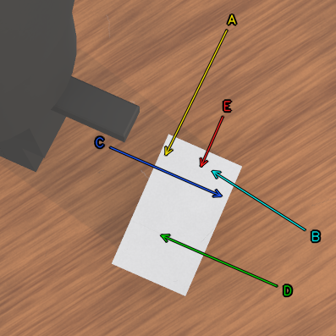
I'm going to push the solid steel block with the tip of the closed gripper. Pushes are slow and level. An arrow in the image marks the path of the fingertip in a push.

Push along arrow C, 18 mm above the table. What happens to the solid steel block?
It slides, and turns clockwise by about 50° (seen from above).
